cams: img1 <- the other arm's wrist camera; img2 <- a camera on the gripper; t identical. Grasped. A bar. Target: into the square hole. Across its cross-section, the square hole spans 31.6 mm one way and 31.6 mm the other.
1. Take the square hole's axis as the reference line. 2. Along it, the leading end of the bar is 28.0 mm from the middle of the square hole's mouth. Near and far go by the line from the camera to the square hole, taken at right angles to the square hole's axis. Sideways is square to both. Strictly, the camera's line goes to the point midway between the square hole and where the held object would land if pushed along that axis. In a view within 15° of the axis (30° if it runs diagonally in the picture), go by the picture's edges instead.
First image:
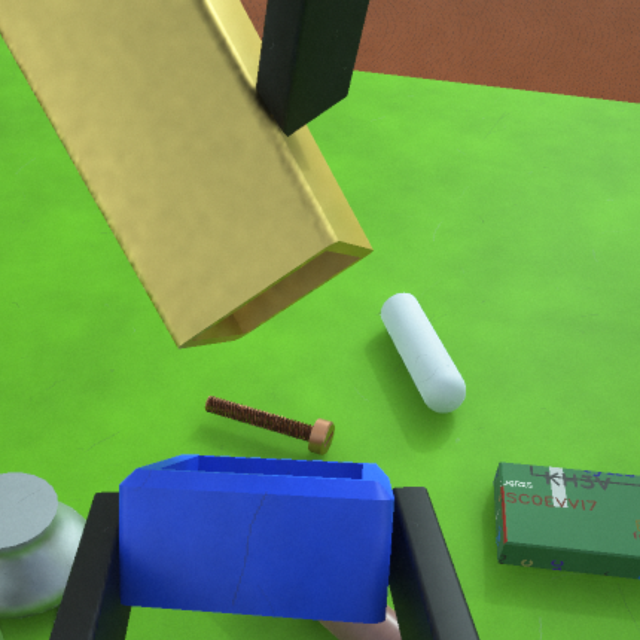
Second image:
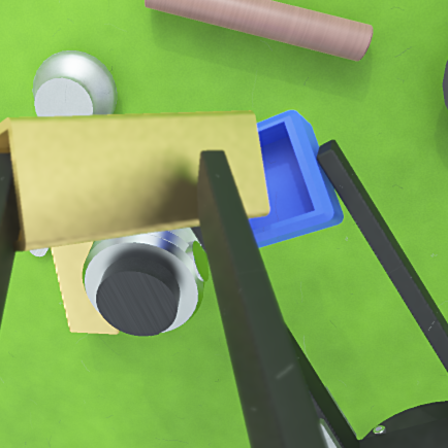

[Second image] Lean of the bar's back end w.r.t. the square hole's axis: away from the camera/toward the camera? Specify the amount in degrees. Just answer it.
Away, 25°
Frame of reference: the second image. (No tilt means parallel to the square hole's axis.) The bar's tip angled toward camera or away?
toward
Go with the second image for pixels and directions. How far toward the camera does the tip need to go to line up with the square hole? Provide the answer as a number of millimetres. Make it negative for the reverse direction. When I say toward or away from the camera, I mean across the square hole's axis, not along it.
-0.5
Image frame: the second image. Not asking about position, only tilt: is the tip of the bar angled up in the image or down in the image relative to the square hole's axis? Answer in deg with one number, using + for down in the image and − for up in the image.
-21
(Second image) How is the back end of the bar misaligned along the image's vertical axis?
Tilted down
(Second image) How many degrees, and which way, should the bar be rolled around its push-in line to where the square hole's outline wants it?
13° counterclockwise.
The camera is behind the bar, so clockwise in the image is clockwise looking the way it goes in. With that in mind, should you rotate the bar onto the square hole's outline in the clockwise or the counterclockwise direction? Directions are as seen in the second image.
Rotate it in the counterclockwise direction.
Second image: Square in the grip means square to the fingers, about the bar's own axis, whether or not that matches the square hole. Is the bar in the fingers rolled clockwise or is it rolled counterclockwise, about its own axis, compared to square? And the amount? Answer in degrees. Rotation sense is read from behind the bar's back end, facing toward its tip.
Counterclockwise, 15°
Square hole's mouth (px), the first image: (270, 466)
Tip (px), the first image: (280, 297)
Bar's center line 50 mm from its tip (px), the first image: (127, 19)
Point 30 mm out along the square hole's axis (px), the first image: (278, 284)
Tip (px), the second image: (227, 170)
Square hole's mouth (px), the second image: (253, 181)
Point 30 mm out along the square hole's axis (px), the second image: (223, 168)
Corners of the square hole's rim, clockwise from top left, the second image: (199, 154), (284, 121), (315, 210), (224, 238)
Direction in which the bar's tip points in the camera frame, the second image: [0.88, -0.08, 0.47]
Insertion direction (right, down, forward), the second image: [0.53, 0.11, 0.84]
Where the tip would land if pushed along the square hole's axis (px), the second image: (255, 181)
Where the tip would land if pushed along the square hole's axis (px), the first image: (272, 466)
